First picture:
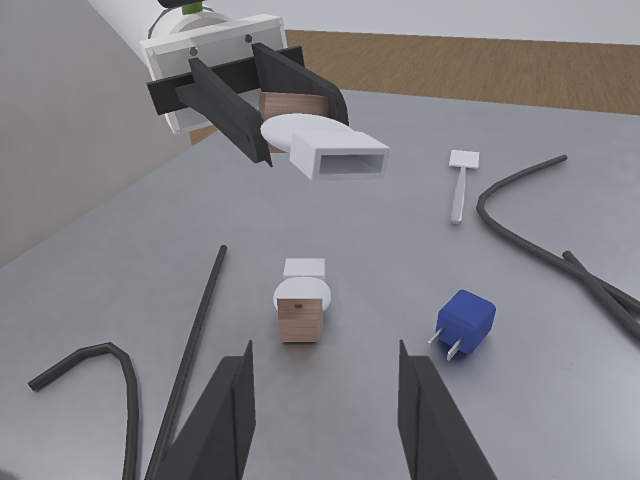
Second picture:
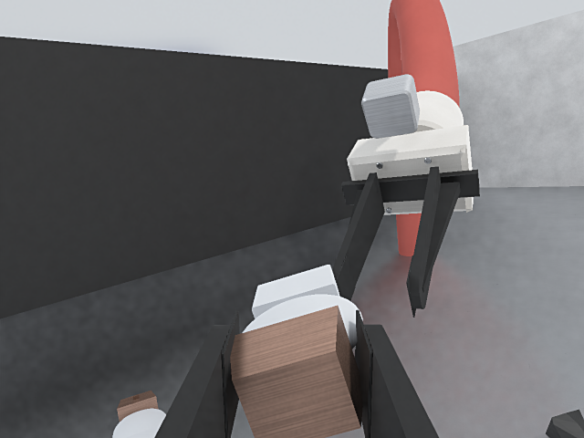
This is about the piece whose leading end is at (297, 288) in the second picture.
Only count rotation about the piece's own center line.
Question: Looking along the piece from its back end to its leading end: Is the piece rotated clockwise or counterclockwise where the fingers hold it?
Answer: counterclockwise
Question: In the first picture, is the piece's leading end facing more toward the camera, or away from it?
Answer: toward
